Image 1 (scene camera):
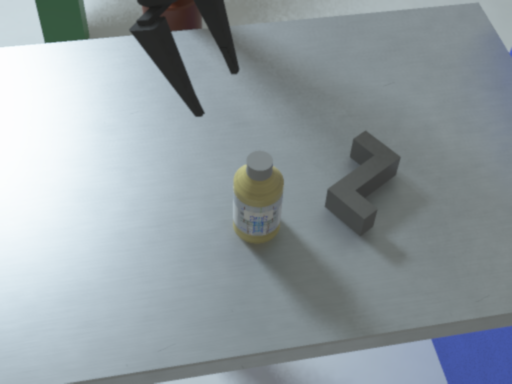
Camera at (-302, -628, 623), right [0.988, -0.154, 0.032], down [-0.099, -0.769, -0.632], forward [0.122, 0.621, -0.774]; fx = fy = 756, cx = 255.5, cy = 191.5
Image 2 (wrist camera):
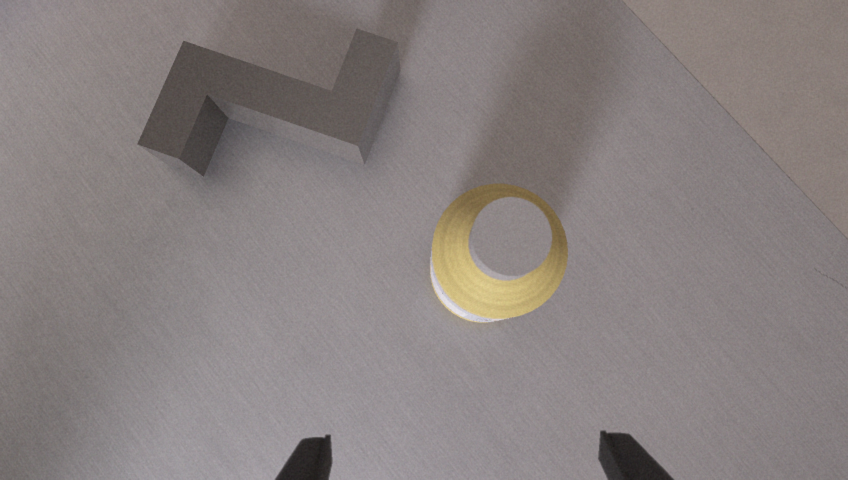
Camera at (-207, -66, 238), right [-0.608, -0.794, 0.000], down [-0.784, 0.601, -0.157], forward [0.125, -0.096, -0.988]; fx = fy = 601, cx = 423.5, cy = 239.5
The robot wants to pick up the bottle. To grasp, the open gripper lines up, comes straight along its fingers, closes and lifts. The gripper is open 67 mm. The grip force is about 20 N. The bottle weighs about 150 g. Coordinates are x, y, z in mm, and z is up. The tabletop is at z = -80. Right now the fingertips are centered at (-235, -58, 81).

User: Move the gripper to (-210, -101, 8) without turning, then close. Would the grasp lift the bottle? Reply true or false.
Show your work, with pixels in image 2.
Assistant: Open fingertips: (413, 288) and (588, 286)
Their height above the table: 88 mm
Way in: clear.
The fingers overlap it by 3 mm from their tips.
They meet a corner or a slope.
That's too steep for friction to hold.
Answer: false

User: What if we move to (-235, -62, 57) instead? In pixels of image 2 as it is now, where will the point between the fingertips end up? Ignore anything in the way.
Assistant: (470, 422)
